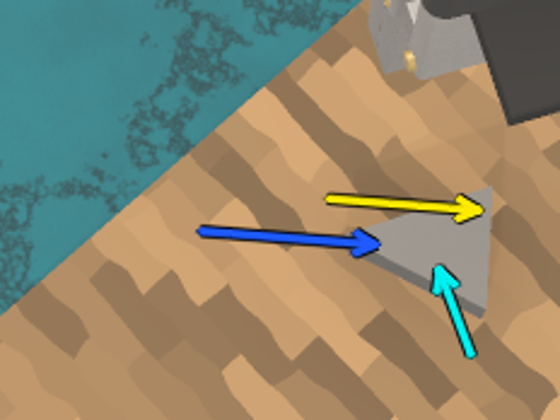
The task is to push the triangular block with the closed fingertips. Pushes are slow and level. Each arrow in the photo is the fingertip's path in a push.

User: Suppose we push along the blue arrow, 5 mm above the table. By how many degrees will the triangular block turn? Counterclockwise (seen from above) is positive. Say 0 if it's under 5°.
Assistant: 0
